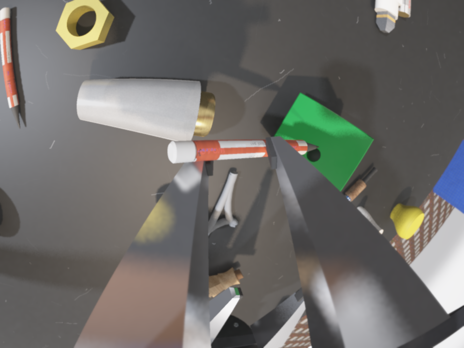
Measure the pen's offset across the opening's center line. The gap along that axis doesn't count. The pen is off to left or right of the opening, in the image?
Right
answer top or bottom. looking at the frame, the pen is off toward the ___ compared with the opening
top
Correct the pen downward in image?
Yes
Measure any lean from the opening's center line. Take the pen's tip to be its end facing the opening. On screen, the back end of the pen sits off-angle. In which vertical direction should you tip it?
Up
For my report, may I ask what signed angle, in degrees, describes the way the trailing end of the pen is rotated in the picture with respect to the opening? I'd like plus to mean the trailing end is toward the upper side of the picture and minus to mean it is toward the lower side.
-3°
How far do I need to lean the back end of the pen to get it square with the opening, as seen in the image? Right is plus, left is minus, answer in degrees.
32°
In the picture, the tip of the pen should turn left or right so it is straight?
left
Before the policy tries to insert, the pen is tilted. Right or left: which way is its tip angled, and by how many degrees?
Right, 32 degrees
